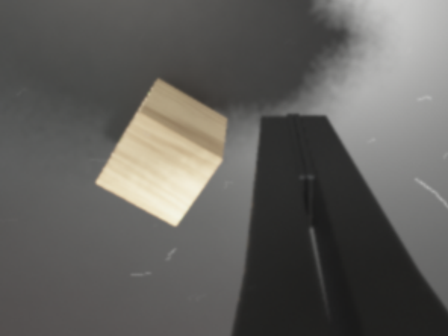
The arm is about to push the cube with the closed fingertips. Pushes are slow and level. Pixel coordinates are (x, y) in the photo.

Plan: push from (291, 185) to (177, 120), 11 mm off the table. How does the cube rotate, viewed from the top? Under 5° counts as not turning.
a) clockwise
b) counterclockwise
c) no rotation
b

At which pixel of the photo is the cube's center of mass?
(166, 148)

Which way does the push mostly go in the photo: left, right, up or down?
left
